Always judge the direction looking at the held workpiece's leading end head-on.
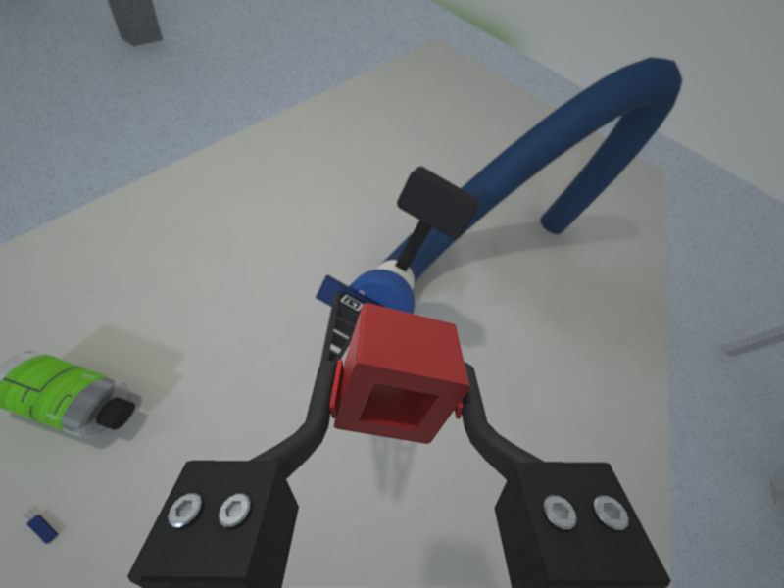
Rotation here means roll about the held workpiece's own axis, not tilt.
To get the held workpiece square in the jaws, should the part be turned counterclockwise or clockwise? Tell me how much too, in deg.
Clockwise, 17°
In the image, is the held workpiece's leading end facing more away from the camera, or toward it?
Away
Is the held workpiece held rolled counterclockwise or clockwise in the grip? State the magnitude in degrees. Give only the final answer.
Counterclockwise, 17°
